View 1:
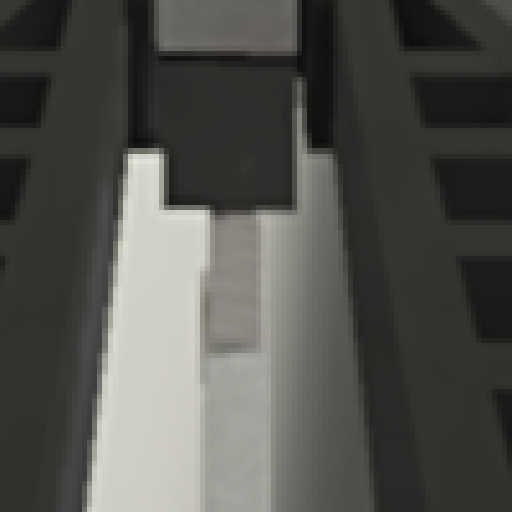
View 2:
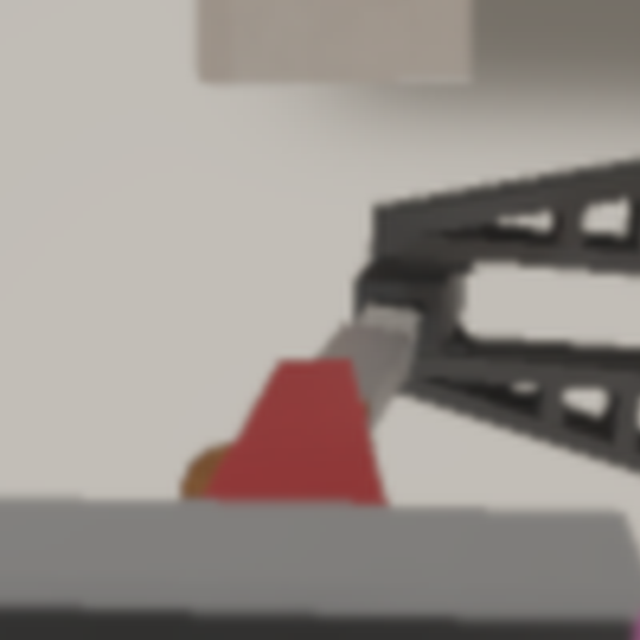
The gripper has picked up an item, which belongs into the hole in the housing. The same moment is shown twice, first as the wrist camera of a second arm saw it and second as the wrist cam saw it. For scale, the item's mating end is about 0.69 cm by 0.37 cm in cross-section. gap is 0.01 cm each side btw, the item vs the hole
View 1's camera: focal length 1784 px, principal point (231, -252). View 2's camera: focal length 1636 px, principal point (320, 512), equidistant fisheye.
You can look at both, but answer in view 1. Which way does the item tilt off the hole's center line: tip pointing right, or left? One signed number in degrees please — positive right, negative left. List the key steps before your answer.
Tip at (232, 186)
30 mm back along its center line: (235, 491)
If it were straight, that would be at (235, 491)
The difference has a component of 0.0 px left
At about 12.57 px/mm, that's 0.0 / 12.57 = 0.0 mm
Its rear end leans asin(0.0 / 30) = 0° that way
So: 0

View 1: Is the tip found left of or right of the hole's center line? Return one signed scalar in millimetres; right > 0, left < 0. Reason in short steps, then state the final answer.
Tip at (232, 186), hole at (232, 158)
Gap along the axis ≈ 2.5 mm
Pushed straight in, it lands at (232, 158)
Its miss has a component of 0.0 px left
Scale that way ≈ 13.89 px/mm
Offset = 0.0 / 13.89 = 0.0 mm
So: 0.0
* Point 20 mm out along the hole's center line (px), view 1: (234, 371)
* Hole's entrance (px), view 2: (397, 316)
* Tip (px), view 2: (393, 321)
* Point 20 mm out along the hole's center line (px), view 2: (367, 359)
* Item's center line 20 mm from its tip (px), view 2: (363, 365)
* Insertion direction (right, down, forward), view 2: [0.23, -0.37, 0.90]
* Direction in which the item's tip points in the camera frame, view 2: [0.23, -0.37, 0.90]
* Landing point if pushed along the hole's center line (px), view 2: (397, 316)
